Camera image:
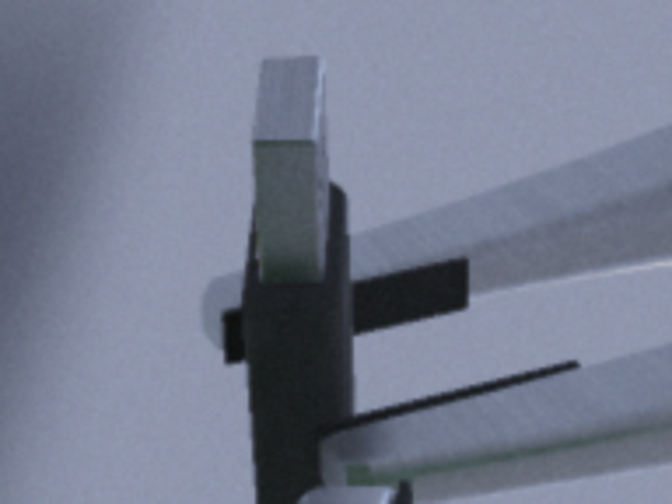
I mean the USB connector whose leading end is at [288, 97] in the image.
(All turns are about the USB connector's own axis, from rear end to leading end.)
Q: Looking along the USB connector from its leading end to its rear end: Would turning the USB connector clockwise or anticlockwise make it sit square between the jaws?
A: anticlockwise
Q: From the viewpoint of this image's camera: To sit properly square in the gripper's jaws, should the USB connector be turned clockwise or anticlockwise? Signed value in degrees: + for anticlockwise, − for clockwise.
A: 27
